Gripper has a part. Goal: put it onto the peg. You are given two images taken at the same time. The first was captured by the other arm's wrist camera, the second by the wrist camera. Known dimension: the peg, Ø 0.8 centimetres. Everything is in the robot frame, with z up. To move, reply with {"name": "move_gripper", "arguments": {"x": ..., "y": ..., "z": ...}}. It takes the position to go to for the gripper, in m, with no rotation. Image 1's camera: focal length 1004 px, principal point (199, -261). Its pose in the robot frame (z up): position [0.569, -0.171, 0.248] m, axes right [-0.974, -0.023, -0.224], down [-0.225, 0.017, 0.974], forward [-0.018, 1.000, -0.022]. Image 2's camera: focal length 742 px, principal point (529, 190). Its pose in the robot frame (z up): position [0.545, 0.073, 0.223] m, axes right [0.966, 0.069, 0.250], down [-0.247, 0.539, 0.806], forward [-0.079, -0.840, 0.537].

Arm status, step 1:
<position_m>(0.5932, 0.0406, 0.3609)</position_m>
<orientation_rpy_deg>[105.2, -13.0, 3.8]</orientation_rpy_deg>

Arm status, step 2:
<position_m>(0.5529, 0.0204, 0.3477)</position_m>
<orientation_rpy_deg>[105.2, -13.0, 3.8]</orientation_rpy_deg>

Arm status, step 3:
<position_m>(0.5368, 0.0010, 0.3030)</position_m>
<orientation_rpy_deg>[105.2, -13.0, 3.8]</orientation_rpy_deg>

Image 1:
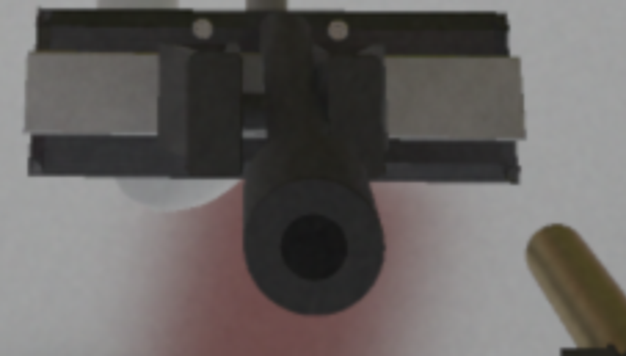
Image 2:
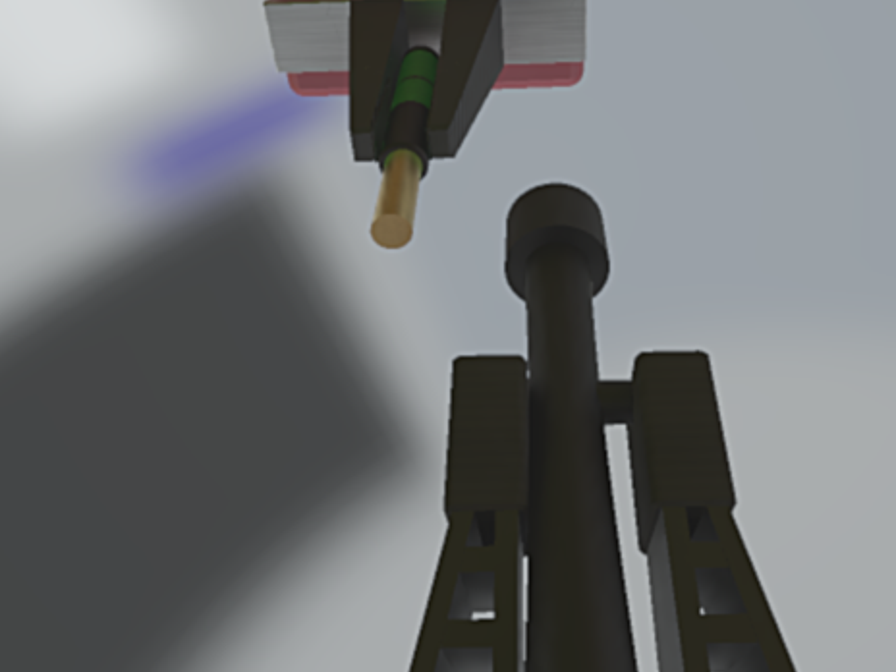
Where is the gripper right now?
(0.5368, 0.0010, 0.3030)
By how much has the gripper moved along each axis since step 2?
(-0.0161, -0.0194, -0.0447)
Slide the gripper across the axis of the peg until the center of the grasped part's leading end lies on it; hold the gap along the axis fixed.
{"name": "move_gripper", "arguments": {"x": 0.5066, "y": 0.0007, "z": 0.2966}}
